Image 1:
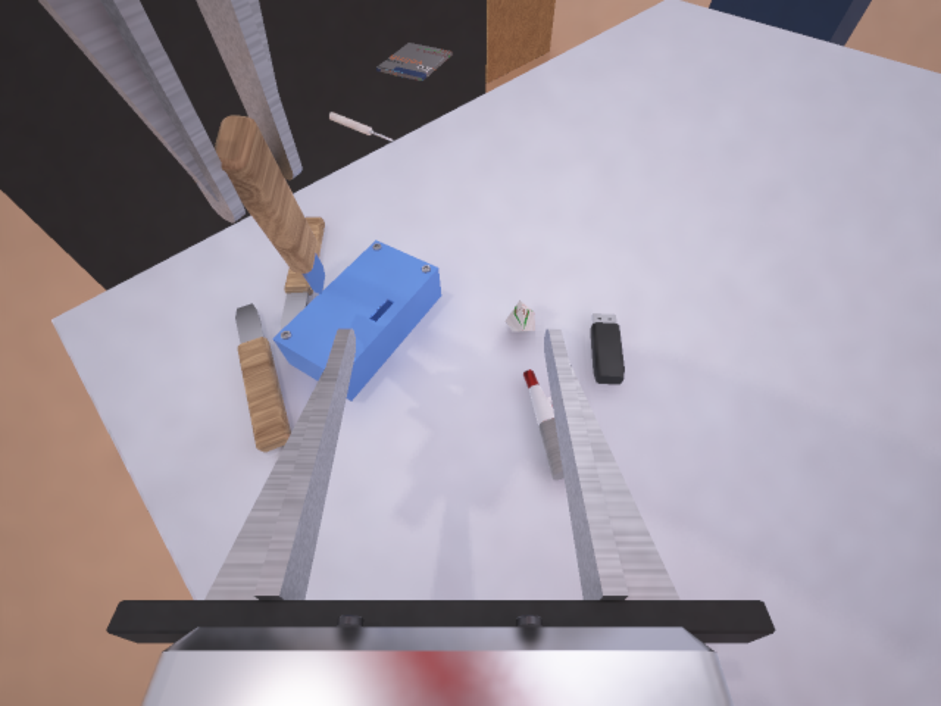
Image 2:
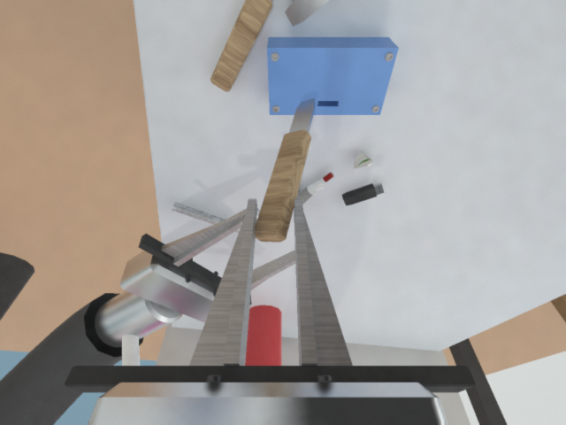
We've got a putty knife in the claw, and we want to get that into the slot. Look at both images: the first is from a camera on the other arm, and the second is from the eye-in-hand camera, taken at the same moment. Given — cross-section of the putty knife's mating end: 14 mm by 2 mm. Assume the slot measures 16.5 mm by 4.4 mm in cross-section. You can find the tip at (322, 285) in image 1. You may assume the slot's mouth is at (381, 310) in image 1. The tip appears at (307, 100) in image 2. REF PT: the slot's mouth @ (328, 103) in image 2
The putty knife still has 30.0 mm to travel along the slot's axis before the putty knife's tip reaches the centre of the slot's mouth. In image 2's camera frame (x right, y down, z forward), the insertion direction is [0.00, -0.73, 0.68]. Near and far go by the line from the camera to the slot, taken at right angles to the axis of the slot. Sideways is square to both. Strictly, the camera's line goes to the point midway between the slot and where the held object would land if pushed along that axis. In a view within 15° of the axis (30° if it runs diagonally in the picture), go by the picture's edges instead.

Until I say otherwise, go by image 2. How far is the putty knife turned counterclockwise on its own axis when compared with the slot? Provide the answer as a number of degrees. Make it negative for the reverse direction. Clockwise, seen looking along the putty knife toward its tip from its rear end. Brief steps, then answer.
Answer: Across its tip, its midline runs from (301, 102) to (314, 98)
Matched to the slot, that would run from (300, 99) to (315, 101)
So it's rolled about 27° counterclockwise
So: +27

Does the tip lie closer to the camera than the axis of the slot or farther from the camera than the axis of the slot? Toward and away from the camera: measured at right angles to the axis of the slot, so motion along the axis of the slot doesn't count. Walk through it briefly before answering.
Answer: Image 2: tip at (307, 100), slot at (328, 103)
Image 1: tip at (322, 285), slot at (381, 310)
Let g be the gap along the axis, d the offset away from image 2's camera, and s the offset to the right in image 2
s ≈ -13.9 mm
In image 2 it looks -6.4 mm out along the axis: 0.44 g + 0.9 d + 0.06 s = -6.4
In image 1 it looks 20.0 mm out along the axis: 0.66 g - 0.42 d + 0.62 s = 20.0
Solving: g = 30.1 mm, d = -20.9 mm
So: closer

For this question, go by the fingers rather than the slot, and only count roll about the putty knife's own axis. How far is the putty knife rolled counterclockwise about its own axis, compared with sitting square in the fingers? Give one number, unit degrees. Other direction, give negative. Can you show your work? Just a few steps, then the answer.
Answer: Across its tip, its midline runs from (301, 102) to (314, 98)
Square in the fingers, that would run from (300, 99) to (315, 101)
So it's rolled about 29° counterclockwise
So: +29

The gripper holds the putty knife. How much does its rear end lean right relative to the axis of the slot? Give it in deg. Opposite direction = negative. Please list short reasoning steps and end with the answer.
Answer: Tip at (307, 100)
50 mm back along its center line: (292, 156)
If it were straight, that would be at (313, 139)
The difference has a component of 25.7 px left
At about 1.71 px/mm, that's 25.7 / 1.71 = 15.0 mm
Its rear end leans asin(15.0 / 50) = 17° that way, so its tip points right
So: -17

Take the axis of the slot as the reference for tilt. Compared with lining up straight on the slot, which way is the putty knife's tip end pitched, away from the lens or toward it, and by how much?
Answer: Toward the lens, 11°

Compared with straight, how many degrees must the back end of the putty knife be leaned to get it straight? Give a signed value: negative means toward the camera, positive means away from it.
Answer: -11°

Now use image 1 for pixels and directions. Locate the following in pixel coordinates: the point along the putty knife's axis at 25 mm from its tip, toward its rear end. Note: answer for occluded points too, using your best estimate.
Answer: (309, 263)

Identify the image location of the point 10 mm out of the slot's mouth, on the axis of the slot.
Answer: (378, 298)

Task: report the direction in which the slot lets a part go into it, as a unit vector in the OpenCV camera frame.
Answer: [0.03, 0.55, 0.83]

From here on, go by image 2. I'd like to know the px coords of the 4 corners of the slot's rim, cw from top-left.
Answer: (318, 101), (338, 101), (337, 106), (317, 106)

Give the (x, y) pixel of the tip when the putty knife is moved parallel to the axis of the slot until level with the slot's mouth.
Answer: (305, 83)

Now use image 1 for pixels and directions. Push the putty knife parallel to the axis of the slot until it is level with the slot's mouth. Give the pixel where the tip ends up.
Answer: (338, 321)

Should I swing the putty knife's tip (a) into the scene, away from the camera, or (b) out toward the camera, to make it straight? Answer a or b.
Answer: b

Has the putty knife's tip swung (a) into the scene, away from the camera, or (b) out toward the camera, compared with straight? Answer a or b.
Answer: a
